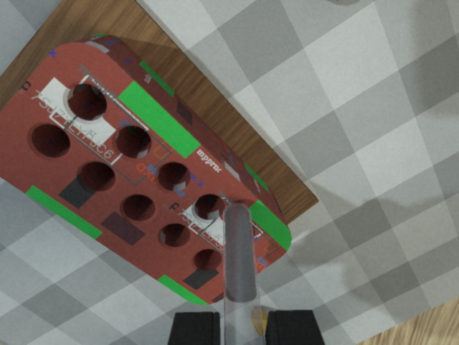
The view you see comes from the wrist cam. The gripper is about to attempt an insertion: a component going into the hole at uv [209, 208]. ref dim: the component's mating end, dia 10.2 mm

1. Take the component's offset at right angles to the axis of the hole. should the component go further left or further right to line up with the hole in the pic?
further left
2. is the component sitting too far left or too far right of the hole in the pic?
too far right
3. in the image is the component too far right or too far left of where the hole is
too far right
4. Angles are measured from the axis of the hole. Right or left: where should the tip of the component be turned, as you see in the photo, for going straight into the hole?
left
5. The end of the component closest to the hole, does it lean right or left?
It leans right.
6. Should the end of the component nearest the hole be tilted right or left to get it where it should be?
left
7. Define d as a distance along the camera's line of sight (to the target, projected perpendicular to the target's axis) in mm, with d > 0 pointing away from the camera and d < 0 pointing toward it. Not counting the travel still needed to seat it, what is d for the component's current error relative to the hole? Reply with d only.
1.4
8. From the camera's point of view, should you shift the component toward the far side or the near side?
The near side
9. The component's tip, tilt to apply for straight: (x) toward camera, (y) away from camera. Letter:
y
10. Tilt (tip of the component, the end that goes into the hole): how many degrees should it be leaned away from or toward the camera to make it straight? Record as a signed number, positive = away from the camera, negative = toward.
12°
